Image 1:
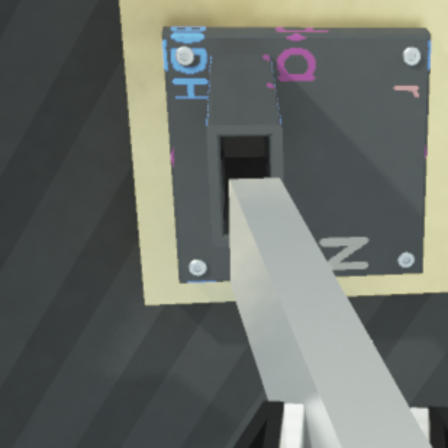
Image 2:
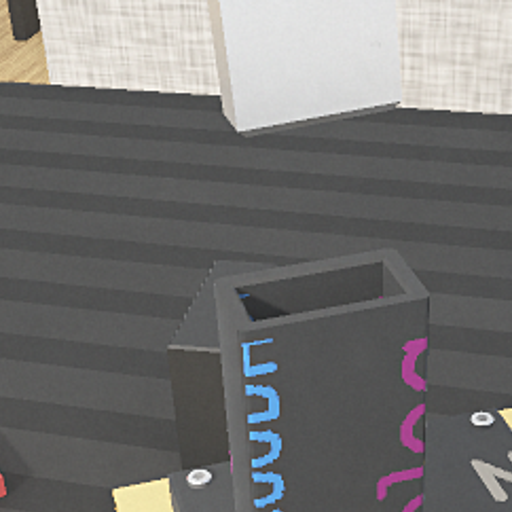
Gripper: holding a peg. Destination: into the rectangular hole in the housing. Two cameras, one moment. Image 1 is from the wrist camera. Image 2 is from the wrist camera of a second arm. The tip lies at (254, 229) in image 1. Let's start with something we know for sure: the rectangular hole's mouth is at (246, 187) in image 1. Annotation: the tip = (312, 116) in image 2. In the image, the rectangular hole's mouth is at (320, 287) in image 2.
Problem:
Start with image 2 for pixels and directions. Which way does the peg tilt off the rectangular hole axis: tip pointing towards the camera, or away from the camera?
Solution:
Towards
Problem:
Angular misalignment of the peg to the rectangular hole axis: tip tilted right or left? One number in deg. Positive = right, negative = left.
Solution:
4
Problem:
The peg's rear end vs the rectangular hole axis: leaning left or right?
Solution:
Left
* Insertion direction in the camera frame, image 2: [0.05, 0.77, 0.63]
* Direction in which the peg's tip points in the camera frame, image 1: [-0.31, -0.37, 0.88]
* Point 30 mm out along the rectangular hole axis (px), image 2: (312, 71)
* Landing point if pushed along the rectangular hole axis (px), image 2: (318, 284)
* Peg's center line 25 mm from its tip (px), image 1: (274, 278)
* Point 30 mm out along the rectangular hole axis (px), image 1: (249, 242)
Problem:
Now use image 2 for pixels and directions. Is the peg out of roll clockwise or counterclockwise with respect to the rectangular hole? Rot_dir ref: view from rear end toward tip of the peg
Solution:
Clockwise
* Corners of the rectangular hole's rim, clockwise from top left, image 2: (234, 284), (382, 258), (407, 291), (252, 319)
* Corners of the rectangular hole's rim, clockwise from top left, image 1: (219, 137), (270, 136), (272, 234), (224, 235)
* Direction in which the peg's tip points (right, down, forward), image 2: [0.12, 0.83, 0.54]
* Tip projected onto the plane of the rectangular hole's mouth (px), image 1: (251, 187)
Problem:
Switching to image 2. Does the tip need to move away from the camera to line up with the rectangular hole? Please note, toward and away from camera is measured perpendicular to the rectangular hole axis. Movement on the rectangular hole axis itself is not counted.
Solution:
No
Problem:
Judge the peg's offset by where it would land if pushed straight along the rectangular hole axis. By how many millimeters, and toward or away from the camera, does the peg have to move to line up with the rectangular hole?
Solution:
1 mm toward the camera.
